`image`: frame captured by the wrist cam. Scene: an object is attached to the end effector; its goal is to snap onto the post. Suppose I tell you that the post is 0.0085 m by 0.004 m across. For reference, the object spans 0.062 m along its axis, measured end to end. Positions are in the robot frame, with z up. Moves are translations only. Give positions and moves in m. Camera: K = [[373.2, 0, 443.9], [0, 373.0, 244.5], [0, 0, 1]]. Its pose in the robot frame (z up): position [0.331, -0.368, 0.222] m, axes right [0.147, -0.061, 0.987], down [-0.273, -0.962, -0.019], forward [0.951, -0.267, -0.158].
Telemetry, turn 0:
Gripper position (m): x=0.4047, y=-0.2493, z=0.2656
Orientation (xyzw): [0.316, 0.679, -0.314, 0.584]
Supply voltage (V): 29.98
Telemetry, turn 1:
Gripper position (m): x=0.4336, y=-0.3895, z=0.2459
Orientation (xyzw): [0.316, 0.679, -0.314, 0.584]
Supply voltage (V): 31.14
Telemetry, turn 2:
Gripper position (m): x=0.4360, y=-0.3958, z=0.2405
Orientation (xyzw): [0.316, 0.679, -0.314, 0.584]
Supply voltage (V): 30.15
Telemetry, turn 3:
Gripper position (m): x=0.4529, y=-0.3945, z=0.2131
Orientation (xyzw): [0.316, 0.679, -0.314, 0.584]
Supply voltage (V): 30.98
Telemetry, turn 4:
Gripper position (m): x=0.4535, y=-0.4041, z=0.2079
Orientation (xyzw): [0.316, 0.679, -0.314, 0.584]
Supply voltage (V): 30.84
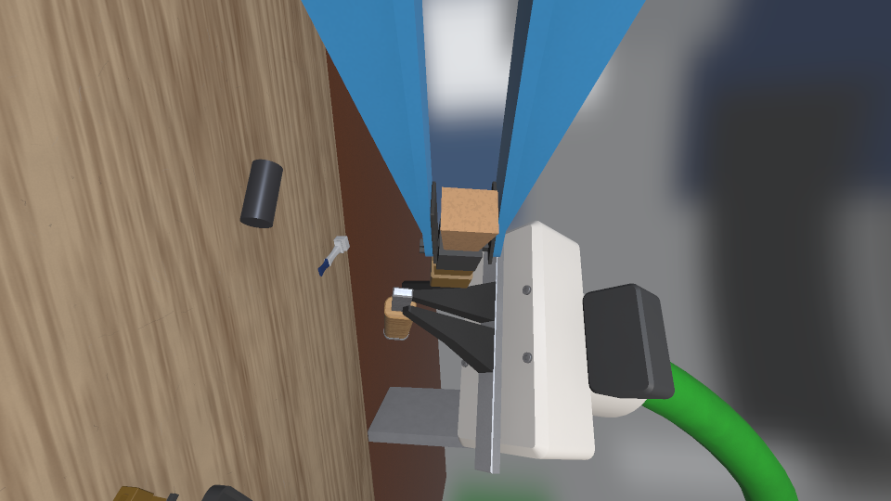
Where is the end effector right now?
x=0.4535, y=-0.4041, z=0.2079
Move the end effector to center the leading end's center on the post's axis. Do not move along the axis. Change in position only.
x=-0.0101, y=-0.0034, z=-0.0180
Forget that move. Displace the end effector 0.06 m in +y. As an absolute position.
x=0.4535, y=-0.3441, z=0.2079
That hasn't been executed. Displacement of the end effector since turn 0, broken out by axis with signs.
x=0.0488, y=-0.1548, z=-0.0577
